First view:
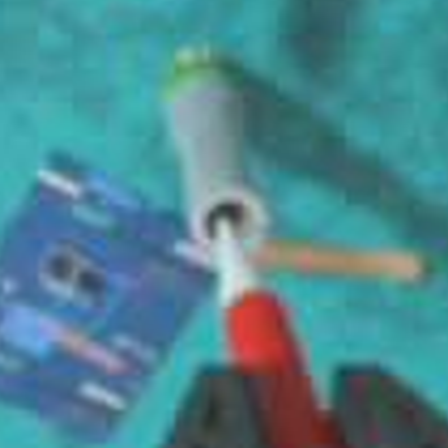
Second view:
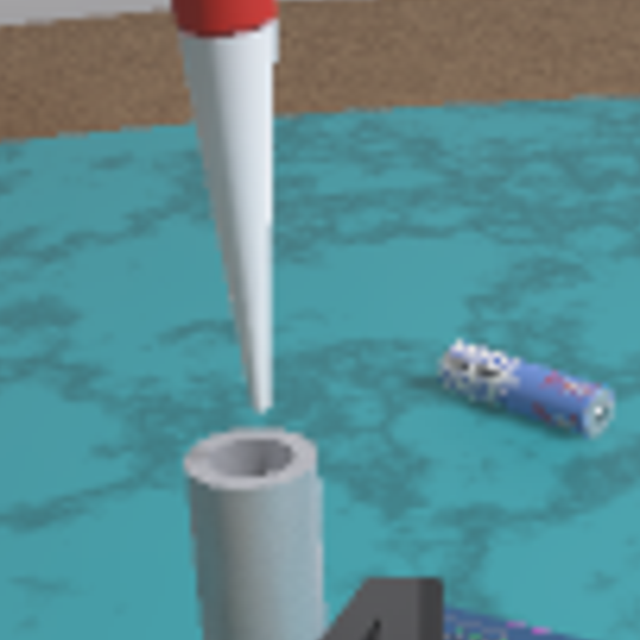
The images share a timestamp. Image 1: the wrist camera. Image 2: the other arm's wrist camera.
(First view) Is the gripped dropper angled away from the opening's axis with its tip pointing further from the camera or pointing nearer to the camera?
Further
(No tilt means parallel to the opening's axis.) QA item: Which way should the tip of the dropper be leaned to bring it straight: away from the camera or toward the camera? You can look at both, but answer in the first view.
The tip should be leaned 5° toward the camera.
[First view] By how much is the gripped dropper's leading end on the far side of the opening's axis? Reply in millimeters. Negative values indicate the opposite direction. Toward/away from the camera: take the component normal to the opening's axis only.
-3.4
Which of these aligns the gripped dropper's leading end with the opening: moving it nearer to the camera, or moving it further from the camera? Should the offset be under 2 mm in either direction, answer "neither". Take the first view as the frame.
Further
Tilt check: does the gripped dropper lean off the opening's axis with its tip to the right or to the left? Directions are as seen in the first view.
Left
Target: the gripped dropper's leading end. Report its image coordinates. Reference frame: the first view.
[224, 225]
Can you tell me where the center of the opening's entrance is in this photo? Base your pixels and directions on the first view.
[228, 223]
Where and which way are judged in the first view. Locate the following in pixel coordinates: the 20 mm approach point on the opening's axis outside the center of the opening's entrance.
[237, 266]
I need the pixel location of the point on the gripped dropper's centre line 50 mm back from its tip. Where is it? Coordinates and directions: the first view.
[257, 329]
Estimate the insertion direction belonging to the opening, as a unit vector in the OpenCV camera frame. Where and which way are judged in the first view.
[0.02, -0.52, 0.85]
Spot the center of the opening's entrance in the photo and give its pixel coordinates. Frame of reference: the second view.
[250, 457]
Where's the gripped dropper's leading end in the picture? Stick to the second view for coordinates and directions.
[259, 406]
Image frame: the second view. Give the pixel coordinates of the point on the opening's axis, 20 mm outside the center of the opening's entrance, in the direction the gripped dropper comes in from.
[239, 298]
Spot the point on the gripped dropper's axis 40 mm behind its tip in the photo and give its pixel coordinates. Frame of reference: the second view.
[229, 69]
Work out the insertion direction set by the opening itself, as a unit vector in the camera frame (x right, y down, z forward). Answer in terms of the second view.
[0.02, 0.85, 0.53]
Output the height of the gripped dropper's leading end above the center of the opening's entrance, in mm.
7.9 mm
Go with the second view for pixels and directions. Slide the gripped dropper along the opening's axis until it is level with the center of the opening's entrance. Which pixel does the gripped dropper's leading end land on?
[264, 468]
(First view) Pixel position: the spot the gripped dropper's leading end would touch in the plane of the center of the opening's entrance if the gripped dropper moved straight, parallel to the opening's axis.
[221, 209]
